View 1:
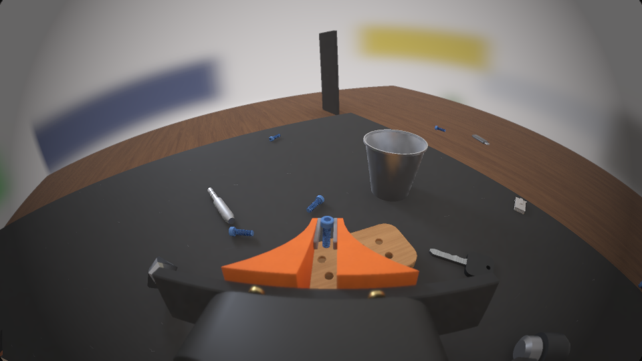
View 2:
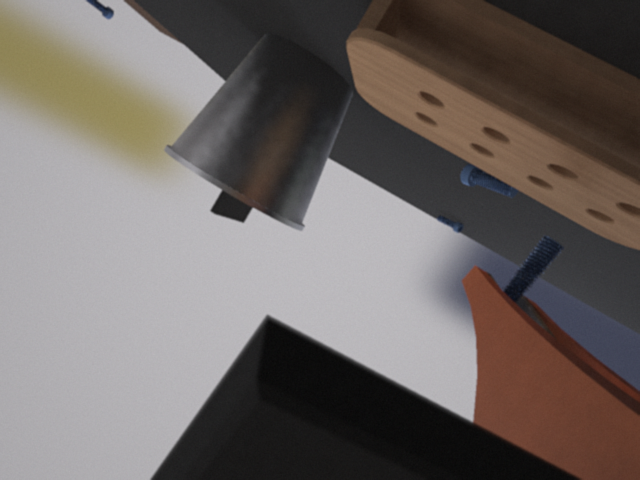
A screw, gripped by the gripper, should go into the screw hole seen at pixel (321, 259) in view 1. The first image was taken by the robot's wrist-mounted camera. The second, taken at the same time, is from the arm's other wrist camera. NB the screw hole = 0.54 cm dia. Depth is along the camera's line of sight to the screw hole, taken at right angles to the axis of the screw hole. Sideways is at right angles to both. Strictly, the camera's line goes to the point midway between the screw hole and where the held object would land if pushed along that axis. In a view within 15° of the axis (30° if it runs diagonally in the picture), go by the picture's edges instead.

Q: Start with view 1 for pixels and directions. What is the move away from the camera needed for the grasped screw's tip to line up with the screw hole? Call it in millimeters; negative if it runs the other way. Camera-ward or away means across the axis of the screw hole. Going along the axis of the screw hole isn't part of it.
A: -3.9

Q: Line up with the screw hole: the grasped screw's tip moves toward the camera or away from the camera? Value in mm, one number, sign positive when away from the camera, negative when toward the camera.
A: -3.9

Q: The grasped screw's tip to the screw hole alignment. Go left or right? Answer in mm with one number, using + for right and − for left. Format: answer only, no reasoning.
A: -3.2

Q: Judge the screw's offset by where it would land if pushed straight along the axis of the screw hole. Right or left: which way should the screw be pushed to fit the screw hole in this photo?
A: It should be pushed to the left.

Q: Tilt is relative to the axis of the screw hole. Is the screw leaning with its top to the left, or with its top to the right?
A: Top to the right

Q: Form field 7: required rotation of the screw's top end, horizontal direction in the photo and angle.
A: Left, 4°

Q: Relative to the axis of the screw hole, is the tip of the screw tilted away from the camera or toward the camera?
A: toward

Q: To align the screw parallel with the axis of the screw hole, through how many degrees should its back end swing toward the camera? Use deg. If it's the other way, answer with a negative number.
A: 5
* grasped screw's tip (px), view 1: (326, 245)
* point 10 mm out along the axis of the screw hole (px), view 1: (321, 249)
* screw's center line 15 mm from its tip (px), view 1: (327, 227)
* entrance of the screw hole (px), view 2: (600, 216)
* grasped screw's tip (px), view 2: (554, 241)
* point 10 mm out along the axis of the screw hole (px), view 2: (573, 257)
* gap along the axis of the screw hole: 8.6 mm
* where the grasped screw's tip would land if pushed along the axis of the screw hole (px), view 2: (576, 207)
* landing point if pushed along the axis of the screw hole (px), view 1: (326, 254)

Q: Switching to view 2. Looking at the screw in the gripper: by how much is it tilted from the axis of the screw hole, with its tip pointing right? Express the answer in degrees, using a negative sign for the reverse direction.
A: 6

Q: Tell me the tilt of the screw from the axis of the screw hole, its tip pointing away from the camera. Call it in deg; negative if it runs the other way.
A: -2

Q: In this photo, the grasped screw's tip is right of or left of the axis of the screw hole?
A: left

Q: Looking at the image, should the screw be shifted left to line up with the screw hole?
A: No
